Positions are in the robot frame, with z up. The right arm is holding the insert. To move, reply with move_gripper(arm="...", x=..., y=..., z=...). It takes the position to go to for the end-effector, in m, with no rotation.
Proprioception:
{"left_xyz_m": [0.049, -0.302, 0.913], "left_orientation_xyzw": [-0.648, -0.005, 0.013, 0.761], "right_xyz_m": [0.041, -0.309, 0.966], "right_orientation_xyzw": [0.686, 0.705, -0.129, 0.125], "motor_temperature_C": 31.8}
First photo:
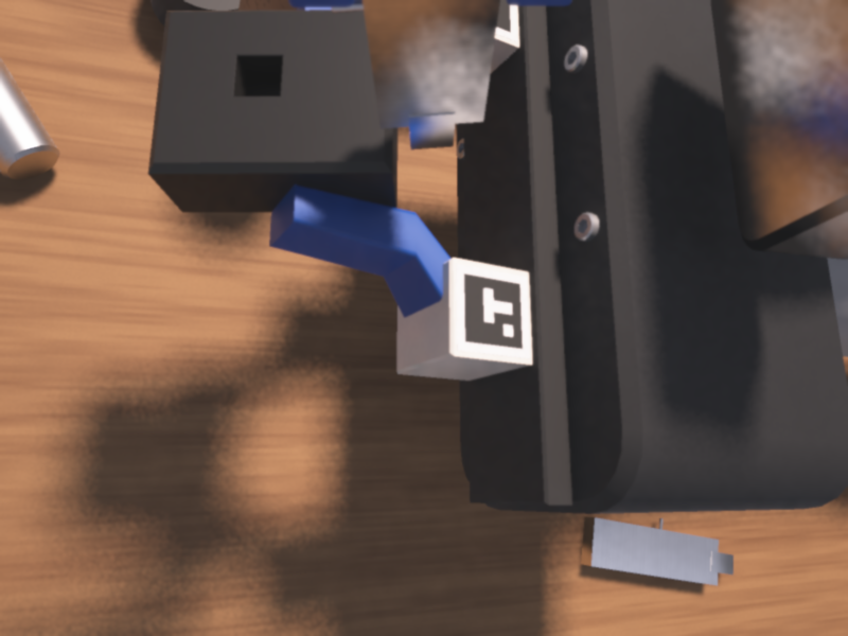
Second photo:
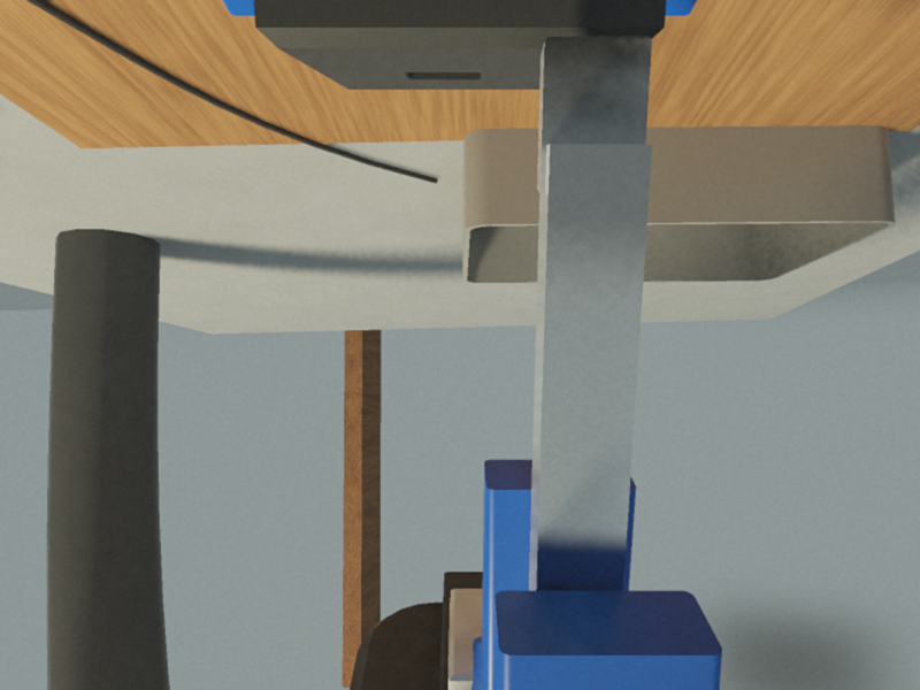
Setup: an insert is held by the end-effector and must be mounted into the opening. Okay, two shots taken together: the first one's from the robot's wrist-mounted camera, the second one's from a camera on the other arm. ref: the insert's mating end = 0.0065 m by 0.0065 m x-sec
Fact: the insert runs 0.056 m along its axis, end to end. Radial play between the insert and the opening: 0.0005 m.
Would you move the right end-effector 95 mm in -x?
move_gripper(arm="right", x=-0.054, y=-0.309, z=0.966)
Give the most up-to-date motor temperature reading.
31.8 C
